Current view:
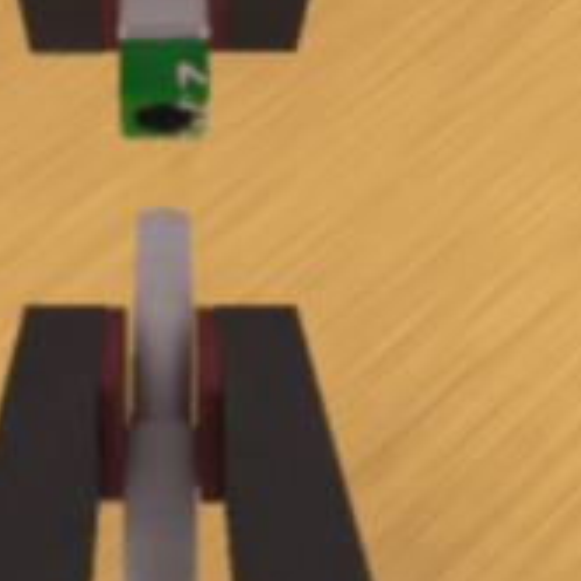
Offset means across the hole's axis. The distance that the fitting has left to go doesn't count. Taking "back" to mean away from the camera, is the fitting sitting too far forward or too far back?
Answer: too far back
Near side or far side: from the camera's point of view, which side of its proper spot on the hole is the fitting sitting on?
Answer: Far side
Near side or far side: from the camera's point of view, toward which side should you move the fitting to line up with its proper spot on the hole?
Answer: Near side
